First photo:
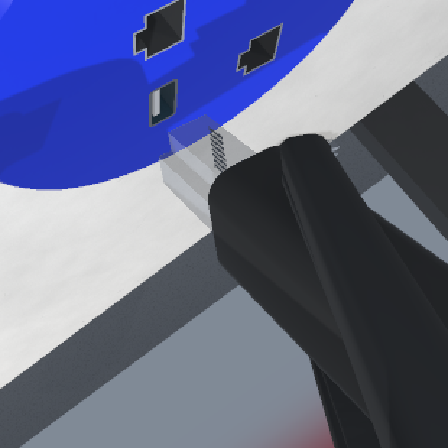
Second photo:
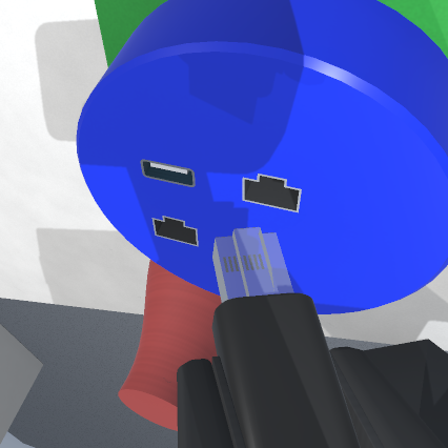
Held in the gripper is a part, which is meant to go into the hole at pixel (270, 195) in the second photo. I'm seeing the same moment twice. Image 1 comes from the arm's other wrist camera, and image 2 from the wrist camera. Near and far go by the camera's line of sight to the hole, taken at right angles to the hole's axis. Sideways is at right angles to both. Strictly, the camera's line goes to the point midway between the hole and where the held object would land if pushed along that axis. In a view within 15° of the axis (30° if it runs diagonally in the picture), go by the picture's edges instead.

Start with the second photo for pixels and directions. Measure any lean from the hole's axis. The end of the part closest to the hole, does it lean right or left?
It leans left.
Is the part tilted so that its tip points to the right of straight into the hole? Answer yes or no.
no
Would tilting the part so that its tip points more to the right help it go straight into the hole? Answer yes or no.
yes
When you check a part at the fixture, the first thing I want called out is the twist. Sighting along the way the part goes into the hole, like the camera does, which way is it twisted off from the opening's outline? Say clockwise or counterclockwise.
clockwise
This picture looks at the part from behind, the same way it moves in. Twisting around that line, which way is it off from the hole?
Clockwise.
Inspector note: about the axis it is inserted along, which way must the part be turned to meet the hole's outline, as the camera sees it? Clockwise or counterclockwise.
counterclockwise
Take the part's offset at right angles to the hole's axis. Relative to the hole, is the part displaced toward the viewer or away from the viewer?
Toward the viewer
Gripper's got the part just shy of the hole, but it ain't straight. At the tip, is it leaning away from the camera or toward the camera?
Away
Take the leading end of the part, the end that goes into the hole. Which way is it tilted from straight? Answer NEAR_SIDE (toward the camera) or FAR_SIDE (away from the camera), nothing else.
FAR_SIDE
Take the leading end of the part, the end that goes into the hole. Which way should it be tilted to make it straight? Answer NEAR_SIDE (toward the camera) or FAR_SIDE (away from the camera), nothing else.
NEAR_SIDE
